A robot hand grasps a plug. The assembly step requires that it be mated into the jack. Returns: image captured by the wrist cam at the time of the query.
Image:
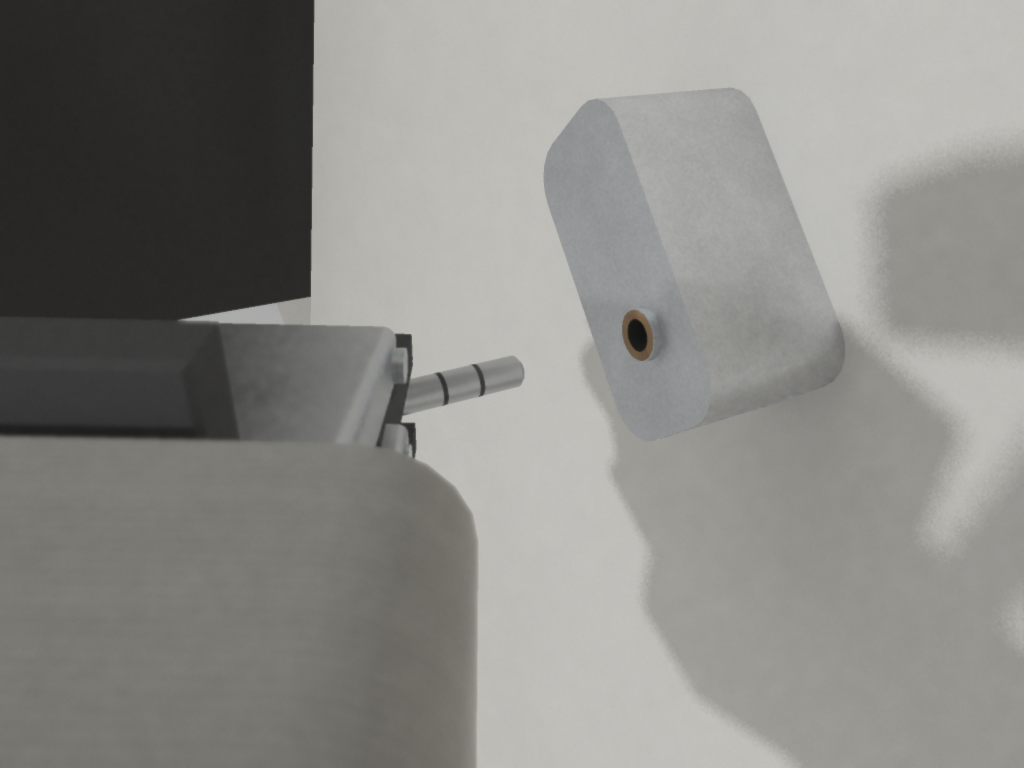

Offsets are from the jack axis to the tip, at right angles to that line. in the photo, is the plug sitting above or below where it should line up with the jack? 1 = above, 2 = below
2
